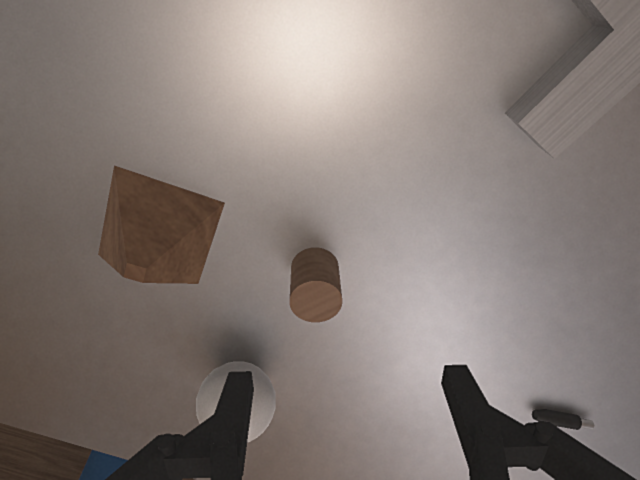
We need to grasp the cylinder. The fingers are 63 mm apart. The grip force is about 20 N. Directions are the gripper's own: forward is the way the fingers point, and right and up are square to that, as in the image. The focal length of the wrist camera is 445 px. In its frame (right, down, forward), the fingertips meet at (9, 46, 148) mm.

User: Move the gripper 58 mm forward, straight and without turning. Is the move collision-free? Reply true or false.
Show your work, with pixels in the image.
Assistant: Path of the gripper's tip: (347, 377) to (337, 275)
Height above the table: 74 mm to 16 mm
Nothing is in the way.
Answer: true

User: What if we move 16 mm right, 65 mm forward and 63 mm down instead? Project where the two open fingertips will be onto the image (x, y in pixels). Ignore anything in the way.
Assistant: (307, 365) and (425, 361)

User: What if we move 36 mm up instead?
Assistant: (241, 295) and (457, 288)
